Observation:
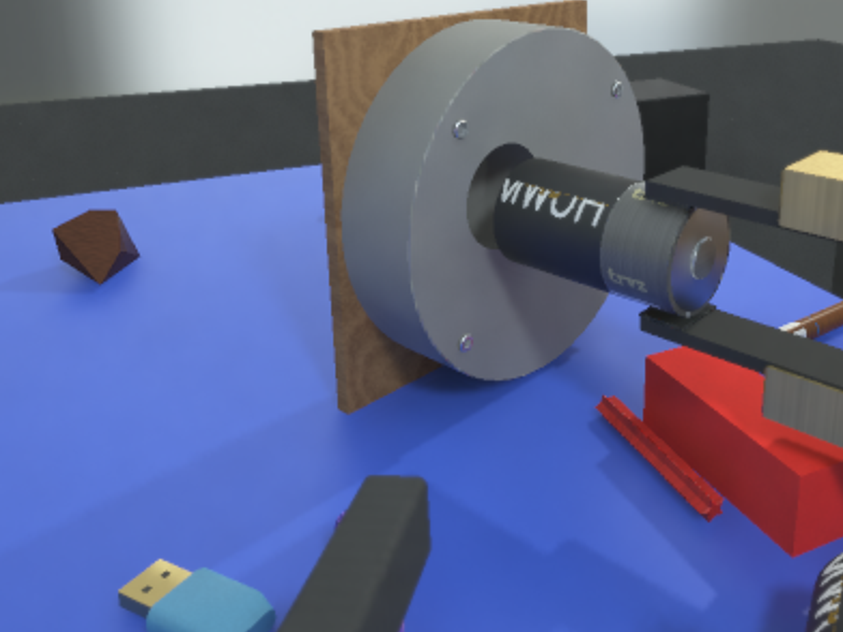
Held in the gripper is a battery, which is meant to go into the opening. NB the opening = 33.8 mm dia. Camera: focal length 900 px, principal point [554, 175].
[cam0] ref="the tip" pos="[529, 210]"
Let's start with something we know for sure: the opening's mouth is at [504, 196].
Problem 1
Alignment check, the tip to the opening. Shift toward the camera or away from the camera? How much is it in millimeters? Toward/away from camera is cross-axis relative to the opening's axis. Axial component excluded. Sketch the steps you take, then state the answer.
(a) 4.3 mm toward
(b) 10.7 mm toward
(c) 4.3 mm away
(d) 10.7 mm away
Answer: Tip at [529, 210], opening at [504, 196]
Gap along the axis ≈ 7.1 mm
Pushed straight in, it lands at [511, 205]
Its miss has a component of 8.9 px away from the camera
Scale that way ≈ 2.05 px/mm
Offset = 8.9 / 2.05 = 4.3 mm
=> a
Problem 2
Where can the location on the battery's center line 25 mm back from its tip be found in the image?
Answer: [593, 228]
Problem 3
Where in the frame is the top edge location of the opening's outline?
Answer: [519, 144]
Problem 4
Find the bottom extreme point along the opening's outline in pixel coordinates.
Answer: [490, 249]
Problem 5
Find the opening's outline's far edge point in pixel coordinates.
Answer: [537, 205]
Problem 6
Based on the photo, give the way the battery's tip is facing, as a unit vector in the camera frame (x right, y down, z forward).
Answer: [-0.77, -0.18, 0.61]
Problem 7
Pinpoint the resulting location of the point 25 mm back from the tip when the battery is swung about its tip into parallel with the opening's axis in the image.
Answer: [593, 228]
